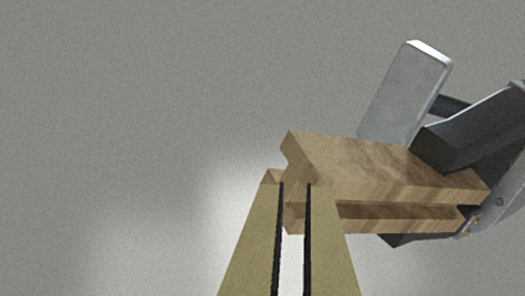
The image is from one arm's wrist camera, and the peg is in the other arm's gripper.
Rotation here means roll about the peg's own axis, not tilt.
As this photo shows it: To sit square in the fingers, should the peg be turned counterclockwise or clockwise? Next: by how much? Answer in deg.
6° counterclockwise
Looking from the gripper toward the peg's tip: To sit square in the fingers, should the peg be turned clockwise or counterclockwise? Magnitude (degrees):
6° clockwise
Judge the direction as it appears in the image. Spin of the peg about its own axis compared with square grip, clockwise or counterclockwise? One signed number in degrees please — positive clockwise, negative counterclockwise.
6
